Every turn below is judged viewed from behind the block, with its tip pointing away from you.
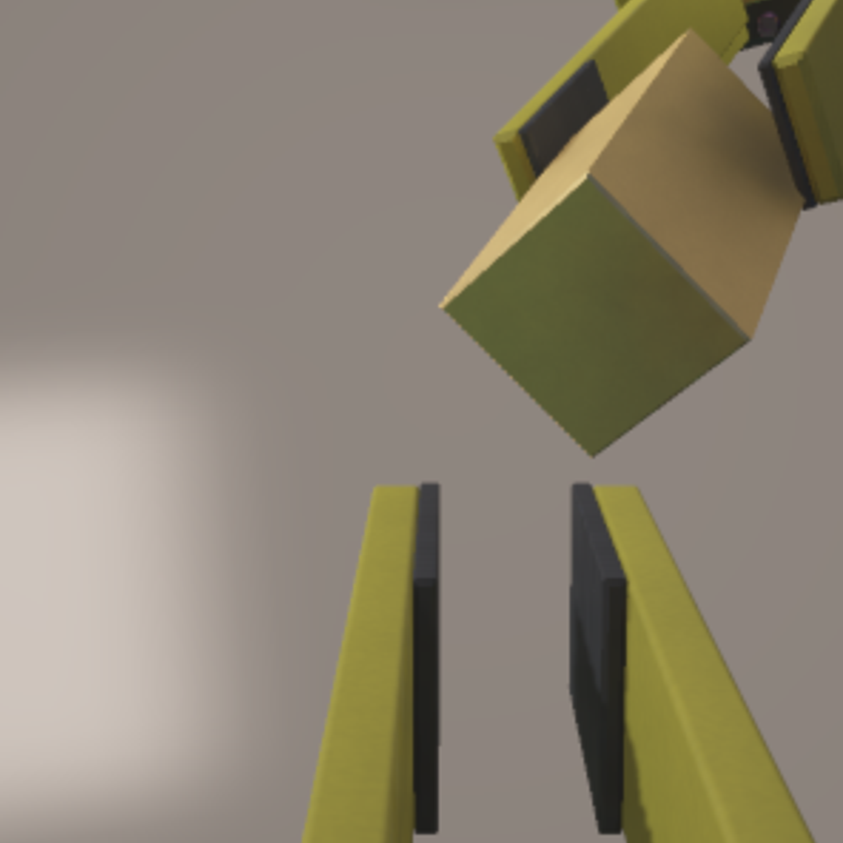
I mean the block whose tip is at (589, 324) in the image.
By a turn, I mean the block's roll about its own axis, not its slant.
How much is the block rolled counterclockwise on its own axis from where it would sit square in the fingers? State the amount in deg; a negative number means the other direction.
-26
